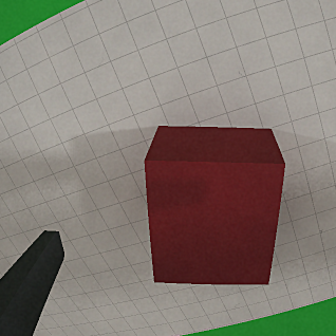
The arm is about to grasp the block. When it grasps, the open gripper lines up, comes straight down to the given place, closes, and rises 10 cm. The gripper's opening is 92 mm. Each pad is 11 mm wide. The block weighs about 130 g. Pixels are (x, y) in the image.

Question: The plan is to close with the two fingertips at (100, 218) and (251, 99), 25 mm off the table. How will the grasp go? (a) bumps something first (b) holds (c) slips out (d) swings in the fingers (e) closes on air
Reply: c
